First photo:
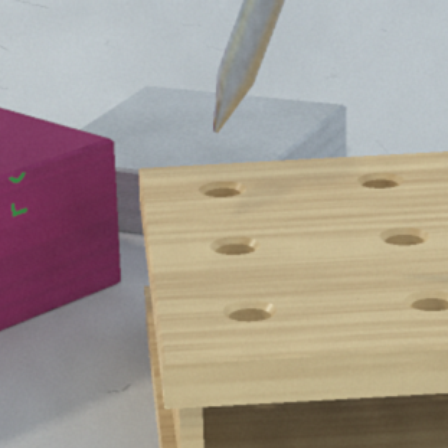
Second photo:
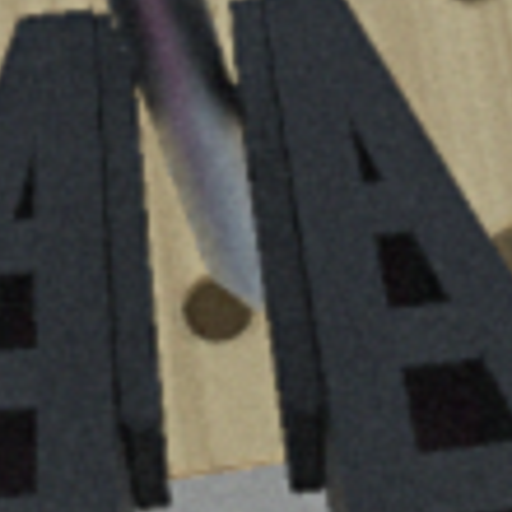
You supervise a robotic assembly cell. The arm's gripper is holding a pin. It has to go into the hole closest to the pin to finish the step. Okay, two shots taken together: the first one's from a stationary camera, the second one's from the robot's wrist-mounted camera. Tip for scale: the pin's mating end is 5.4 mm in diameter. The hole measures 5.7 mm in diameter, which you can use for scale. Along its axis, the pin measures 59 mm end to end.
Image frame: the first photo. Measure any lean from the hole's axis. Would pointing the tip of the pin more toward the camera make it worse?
Yes
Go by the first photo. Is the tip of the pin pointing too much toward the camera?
Yes
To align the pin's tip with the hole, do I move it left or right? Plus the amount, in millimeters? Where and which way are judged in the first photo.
right, 2.3 mm
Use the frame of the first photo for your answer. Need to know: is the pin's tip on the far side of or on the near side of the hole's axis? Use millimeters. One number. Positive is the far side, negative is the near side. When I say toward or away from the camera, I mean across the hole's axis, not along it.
-3.0
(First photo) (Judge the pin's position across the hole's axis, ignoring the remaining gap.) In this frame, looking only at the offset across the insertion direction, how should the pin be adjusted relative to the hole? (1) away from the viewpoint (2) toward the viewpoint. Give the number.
1
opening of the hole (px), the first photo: (235, 245)
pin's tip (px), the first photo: (215, 131)
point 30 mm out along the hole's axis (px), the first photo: (229, 40)
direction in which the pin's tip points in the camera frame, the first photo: [-0.34, 0.89, 0.29]
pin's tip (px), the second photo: (261, 308)
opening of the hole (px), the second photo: (217, 306)
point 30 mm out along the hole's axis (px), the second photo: (213, 256)
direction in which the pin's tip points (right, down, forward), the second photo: [0.19, 0.64, 0.74]
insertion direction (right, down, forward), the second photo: [0.03, 0.33, 0.94]
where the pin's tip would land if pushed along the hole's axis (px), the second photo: (258, 332)
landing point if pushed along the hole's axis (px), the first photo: (219, 253)
